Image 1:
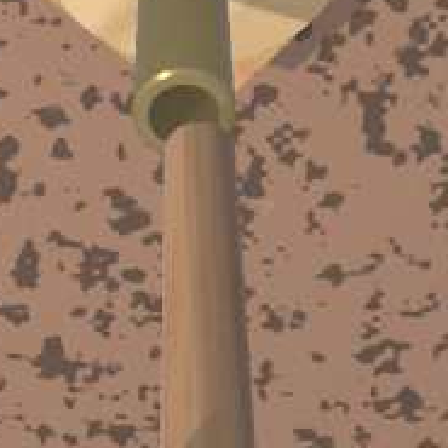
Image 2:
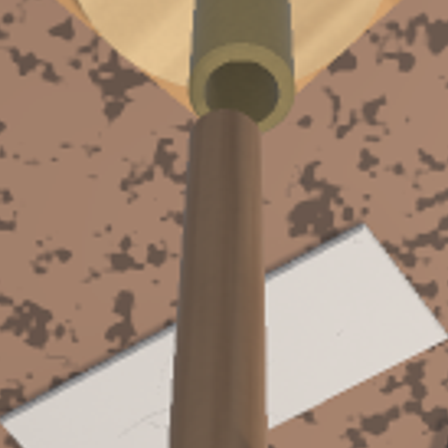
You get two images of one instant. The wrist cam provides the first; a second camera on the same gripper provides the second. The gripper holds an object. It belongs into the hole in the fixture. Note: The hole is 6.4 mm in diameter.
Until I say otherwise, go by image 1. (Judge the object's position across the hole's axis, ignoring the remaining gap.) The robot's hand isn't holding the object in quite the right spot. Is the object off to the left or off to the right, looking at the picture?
It's off to the right.
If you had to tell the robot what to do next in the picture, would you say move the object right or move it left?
I'd say move it left.
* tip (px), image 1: (199, 152)
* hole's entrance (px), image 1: (184, 115)
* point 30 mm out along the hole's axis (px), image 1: (186, 377)
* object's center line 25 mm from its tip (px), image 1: (206, 382)
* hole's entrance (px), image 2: (241, 93)
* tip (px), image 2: (225, 141)
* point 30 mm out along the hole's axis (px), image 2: (240, 352)
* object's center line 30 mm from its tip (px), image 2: (218, 433)
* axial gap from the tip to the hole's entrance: 6 mm
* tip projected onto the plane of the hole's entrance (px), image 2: (226, 98)
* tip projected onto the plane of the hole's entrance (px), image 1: (198, 109)
